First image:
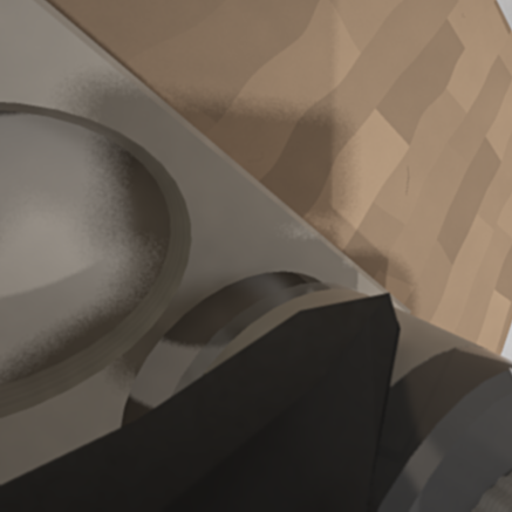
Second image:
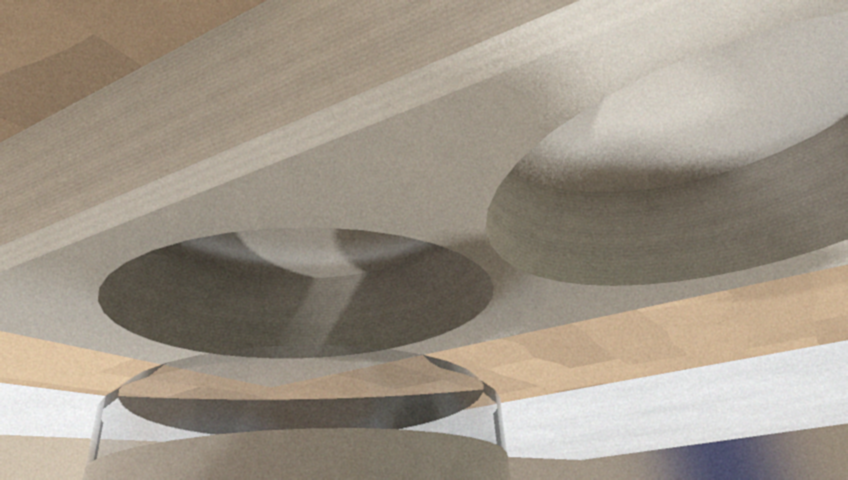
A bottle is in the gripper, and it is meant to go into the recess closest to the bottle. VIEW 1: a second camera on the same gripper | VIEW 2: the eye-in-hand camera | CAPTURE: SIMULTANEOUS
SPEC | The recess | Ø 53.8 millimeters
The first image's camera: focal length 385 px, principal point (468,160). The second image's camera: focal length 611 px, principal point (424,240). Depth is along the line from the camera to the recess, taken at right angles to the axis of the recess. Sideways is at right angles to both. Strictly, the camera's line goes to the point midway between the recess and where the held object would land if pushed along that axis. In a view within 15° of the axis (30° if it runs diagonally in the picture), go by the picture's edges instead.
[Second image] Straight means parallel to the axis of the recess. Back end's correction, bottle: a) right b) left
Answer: a
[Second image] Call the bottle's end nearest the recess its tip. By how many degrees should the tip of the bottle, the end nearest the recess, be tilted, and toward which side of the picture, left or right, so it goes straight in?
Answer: 2° to the left
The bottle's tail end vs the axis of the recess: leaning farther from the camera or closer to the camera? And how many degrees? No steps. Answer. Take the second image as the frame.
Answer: Closer, 4 deg
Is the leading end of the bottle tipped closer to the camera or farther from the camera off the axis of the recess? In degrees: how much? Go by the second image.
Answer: Farther, 4 deg
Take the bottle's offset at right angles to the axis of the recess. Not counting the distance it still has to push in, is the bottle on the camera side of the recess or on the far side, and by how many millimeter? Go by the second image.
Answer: On the far side, 1.9 mm.
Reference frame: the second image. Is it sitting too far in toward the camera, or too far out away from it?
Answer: Too far out away from it
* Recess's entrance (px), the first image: (260,379)
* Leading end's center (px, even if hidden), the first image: (292,392)
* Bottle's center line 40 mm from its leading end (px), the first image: (397,493)
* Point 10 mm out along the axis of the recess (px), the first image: (279,394)
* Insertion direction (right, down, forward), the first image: [-0.78, 0.01, 0.62]
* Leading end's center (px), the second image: (310,403)
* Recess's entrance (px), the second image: (307,310)
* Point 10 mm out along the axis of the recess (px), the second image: (307,379)
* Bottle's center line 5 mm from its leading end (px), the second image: (309,440)
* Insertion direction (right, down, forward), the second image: [-0.08, -0.90, 0.42]
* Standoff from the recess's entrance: 1.28 cm
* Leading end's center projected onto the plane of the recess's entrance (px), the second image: (309,314)
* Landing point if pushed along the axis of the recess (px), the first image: (267,374)
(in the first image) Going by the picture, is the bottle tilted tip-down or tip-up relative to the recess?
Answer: tip-up
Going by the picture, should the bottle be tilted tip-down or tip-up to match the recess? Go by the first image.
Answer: tip-down
